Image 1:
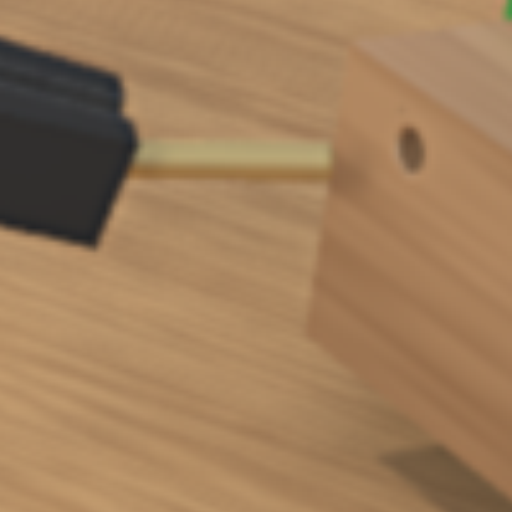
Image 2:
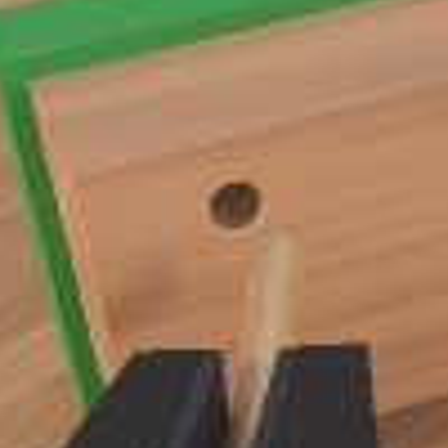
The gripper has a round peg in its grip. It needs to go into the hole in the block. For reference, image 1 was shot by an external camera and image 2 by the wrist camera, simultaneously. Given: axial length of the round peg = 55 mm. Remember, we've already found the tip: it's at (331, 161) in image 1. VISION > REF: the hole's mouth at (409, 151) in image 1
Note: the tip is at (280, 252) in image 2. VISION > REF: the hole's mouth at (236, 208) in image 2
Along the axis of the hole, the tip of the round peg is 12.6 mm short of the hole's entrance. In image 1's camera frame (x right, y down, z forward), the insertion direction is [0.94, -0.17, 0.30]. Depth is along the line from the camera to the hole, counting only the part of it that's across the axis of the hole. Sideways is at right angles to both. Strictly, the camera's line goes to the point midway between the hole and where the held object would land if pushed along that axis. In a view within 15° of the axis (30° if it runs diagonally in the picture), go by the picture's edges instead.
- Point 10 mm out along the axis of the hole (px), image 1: (342, 161)
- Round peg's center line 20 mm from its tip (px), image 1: (174, 159)
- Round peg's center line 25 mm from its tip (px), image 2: (260, 397)
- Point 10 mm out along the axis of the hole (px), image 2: (262, 250)
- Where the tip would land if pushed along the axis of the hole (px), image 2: (247, 198)
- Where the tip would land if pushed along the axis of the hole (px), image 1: (416, 149)

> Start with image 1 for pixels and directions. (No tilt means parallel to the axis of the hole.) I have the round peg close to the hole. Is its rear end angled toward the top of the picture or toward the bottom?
Top

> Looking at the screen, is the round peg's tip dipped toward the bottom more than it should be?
Yes

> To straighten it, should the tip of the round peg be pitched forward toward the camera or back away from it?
The tip should be pitched back away from the camera.

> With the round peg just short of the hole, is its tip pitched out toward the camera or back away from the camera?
Out toward the camera

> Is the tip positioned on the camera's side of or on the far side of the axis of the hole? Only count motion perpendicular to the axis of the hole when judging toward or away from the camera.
Camera's side

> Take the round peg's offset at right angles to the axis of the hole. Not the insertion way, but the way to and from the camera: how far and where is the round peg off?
1.6 mm too close to the camera
